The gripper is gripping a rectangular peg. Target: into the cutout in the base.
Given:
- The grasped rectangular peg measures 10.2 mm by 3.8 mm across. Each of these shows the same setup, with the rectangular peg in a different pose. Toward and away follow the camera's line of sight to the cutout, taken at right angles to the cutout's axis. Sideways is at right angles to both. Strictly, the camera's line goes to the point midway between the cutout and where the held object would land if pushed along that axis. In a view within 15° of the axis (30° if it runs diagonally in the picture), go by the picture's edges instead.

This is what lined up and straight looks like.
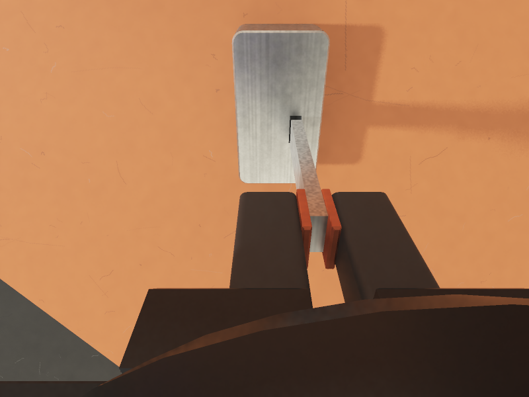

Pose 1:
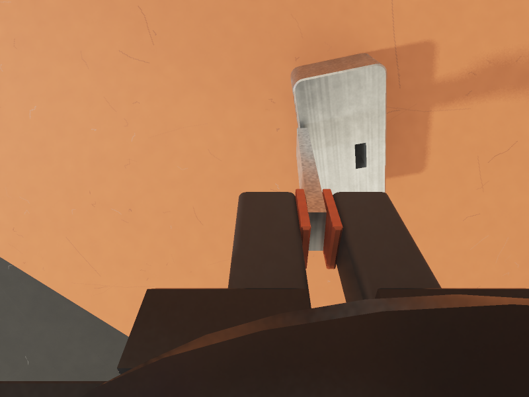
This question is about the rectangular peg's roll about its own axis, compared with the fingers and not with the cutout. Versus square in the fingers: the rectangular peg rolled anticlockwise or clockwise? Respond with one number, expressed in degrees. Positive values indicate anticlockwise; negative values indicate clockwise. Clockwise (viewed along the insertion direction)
1

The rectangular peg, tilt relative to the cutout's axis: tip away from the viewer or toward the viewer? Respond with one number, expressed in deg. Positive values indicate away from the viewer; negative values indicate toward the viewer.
4

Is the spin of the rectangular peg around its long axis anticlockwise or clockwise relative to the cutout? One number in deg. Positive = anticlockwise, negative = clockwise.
-10

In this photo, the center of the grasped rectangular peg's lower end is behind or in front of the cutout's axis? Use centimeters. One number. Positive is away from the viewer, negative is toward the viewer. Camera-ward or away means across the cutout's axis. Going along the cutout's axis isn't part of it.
-1.60
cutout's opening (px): x=360, y=156
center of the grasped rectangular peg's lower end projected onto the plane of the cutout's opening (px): x=301, y=138
